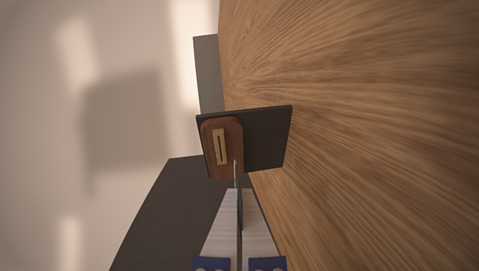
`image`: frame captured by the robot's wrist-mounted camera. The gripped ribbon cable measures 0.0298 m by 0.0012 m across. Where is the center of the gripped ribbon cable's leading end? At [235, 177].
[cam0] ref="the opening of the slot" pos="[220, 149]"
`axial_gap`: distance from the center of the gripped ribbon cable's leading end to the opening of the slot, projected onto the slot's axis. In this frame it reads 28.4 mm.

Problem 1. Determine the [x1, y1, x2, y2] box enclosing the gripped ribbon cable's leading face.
[233, 158, 236, 194]
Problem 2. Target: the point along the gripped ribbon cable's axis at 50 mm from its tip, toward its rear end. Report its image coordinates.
[241, 221]
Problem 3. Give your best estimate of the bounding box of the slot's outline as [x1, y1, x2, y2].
[217, 135, 223, 162]
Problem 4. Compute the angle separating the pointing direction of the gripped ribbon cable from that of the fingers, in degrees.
28°
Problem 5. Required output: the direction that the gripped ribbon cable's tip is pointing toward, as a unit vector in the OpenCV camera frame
[-0.09, -0.24, 0.97]
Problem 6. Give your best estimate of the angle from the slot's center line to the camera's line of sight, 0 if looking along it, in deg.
44°
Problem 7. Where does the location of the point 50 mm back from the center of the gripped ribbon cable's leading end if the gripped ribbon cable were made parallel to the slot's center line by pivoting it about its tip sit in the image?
[247, 242]
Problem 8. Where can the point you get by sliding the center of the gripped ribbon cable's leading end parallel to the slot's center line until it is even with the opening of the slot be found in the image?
[230, 150]
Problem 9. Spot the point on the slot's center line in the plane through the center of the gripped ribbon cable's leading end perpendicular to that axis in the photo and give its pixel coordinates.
[223, 176]
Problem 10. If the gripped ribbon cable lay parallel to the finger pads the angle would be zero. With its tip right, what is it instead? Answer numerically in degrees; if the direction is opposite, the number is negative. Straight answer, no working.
-5
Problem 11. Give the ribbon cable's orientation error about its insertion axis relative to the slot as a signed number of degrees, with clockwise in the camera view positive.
4°
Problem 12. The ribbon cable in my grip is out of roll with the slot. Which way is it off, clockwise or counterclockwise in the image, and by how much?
Clockwise, by 4°.
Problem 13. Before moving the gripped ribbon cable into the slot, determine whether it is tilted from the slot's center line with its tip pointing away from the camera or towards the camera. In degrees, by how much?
Away, 25°
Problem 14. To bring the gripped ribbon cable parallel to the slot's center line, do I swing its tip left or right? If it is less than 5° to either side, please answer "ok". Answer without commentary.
ok
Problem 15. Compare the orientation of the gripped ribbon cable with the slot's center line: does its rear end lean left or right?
Left
